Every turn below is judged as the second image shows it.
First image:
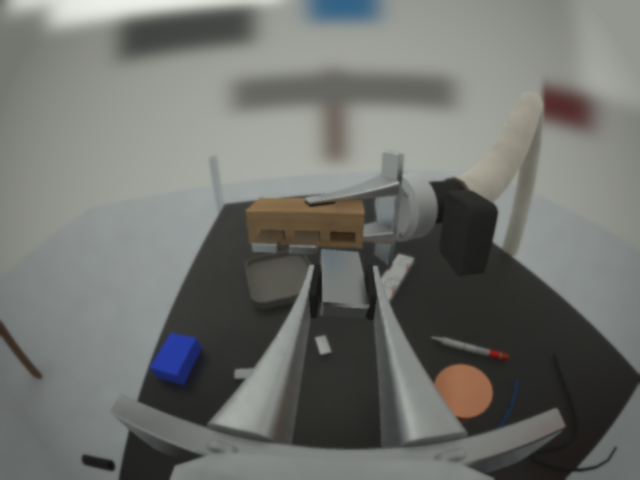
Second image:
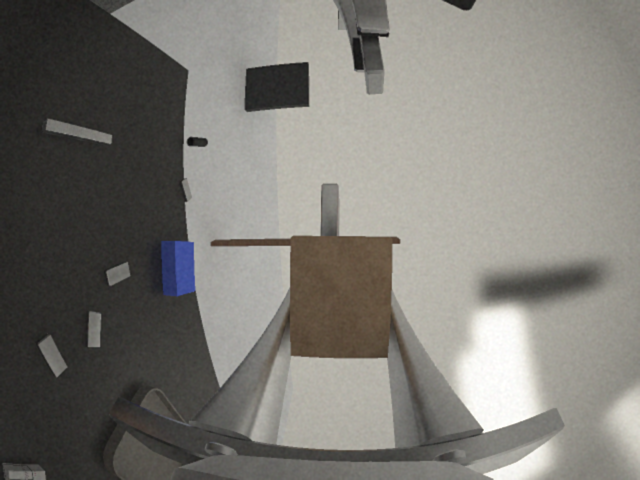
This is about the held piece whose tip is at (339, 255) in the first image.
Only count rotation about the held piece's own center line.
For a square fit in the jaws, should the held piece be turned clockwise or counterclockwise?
Clockwise
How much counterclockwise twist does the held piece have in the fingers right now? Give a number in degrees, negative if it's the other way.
8
